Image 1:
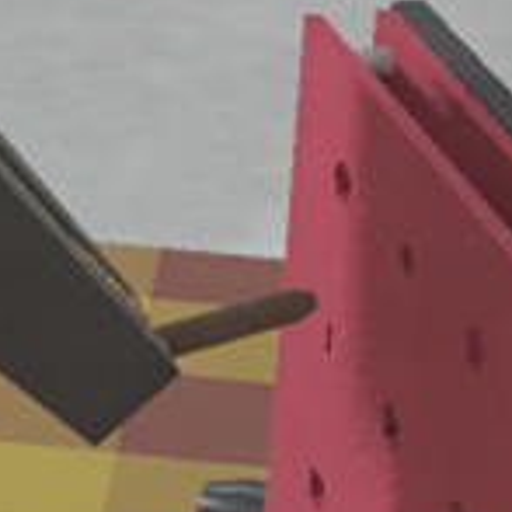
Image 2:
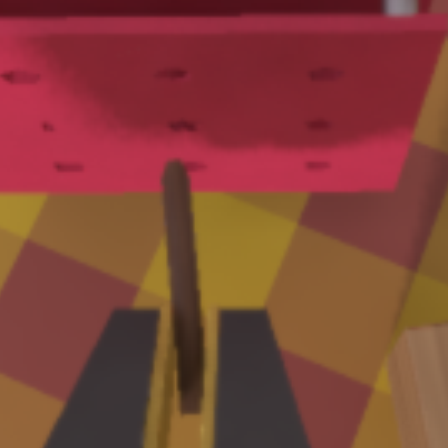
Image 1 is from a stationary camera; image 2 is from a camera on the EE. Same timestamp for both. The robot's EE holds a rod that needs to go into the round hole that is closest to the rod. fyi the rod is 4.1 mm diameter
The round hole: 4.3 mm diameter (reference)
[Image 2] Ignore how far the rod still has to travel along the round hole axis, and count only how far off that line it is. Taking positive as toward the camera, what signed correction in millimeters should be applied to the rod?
+3.7 mm
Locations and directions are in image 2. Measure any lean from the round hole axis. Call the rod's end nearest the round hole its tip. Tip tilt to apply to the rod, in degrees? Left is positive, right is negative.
-6°
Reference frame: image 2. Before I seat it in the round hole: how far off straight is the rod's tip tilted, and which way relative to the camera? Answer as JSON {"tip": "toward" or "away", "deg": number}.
{"tip": "toward", "deg": 7}
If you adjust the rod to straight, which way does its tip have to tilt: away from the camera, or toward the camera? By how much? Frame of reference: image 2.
Away from the camera, 7 degrees
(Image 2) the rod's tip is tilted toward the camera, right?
yes
